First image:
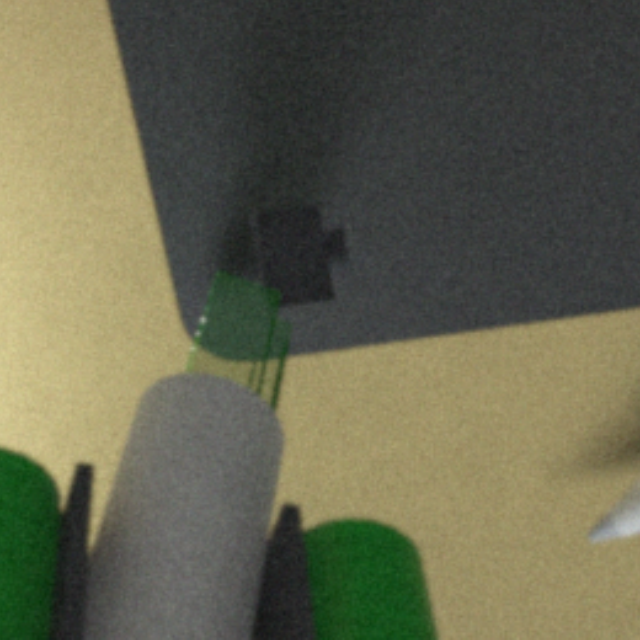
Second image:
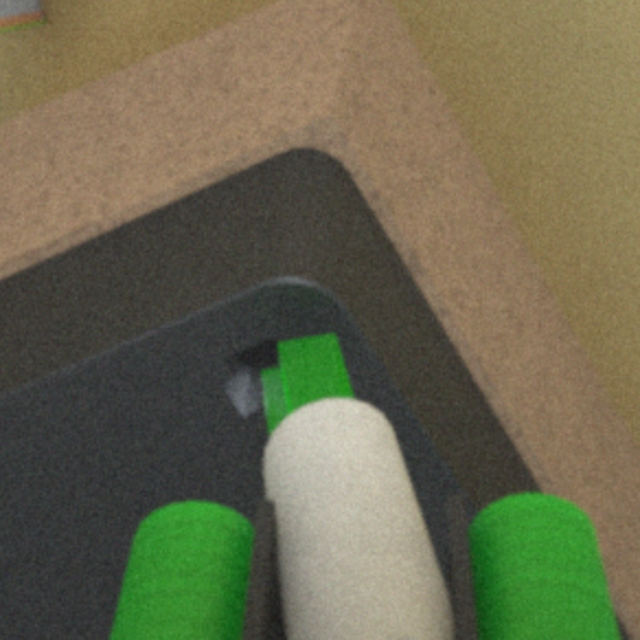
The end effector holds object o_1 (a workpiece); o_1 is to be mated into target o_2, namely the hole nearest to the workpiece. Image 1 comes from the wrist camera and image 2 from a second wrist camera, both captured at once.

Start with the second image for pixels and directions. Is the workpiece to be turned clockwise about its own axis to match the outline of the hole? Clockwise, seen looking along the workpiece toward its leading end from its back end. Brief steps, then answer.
Across its leading end, its midline runs from (272, 386) to (347, 374)
Matched to the hole, that would run from (277, 399) to (342, 361)
So it's rolled about 25° clockwise
=> no
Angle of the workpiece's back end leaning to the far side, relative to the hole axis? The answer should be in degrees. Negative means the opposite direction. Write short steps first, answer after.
Leading end at (309, 380)
30 mm back along its center line: (357, 580)
If it were straight, that would be at (292, 616)
The difference has a component of 33.4 px to the near side
At about 7.9 px/mm, that's 33.4 / 7.9 = 4.2 mm
Its back end leans asin(4.2 / 30) = 8° that way, so its leading end points to the far side
=> -8
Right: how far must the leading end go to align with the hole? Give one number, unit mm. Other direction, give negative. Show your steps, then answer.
Leading end at (309, 380), hole at (273, 383)
Gap along the axis ≈ 5.2 mm
Pushed straight in, it lands at (312, 349)
Its miss has a component of 35.3 px right
Scale that way ≈ 8.22 px/mm
Offset = 35.3 / 8.22 = 4.3 mm
=> -4.3
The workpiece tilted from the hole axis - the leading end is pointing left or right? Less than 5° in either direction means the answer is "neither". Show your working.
Leading end at (309, 380)
30 mm back along its center line: (357, 580)
If it were straight, that would be at (292, 616)
The difference has a component of 60.7 px right
At about 11.01 px/mm, that's 60.7 / 11.01 = 5.5 mm
Its back end leans asin(5.5 / 30) = 11° that way, so its leading end points left
=> left
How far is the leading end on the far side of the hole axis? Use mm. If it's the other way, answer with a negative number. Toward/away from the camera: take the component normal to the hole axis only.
-5.7
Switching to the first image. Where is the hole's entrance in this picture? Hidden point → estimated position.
(292, 258)
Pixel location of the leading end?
(235, 319)
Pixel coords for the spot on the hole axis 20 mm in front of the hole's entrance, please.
(312, 401)
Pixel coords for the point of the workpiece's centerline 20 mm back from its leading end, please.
(194, 482)
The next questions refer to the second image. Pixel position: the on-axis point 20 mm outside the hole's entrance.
(257, 519)
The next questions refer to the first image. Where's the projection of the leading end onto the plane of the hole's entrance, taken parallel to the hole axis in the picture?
(233, 285)
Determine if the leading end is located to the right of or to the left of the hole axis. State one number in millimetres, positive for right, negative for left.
-6.5
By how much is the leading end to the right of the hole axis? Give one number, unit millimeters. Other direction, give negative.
-6.5
